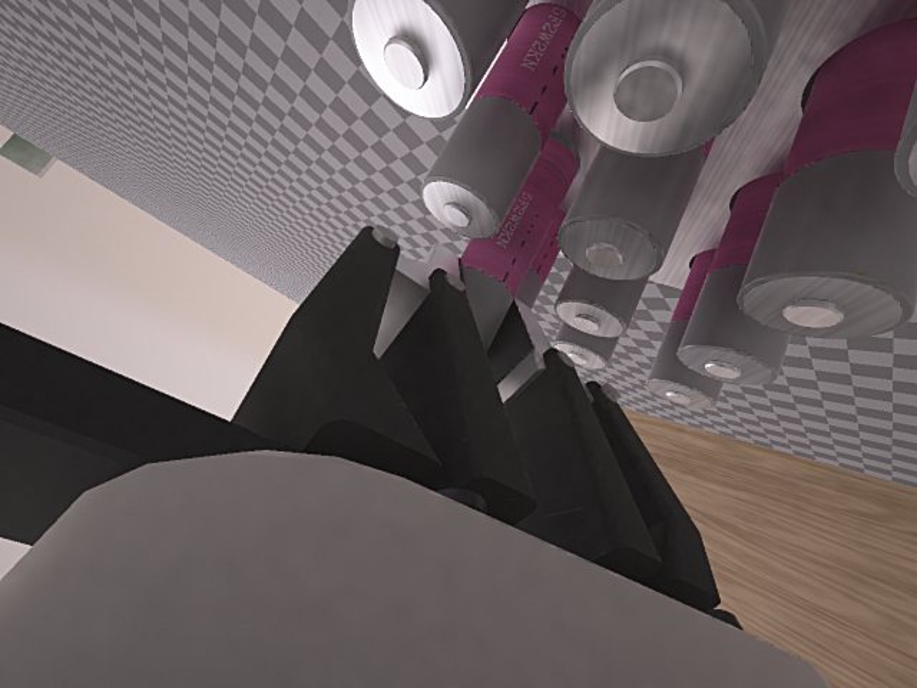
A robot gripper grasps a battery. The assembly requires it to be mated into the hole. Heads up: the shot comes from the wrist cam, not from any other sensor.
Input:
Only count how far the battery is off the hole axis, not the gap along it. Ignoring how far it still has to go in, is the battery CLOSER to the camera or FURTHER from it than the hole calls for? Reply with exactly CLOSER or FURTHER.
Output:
CLOSER
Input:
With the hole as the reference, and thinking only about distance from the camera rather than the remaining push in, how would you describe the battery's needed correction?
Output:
Further from the camera
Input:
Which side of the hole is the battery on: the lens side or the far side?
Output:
the lens side
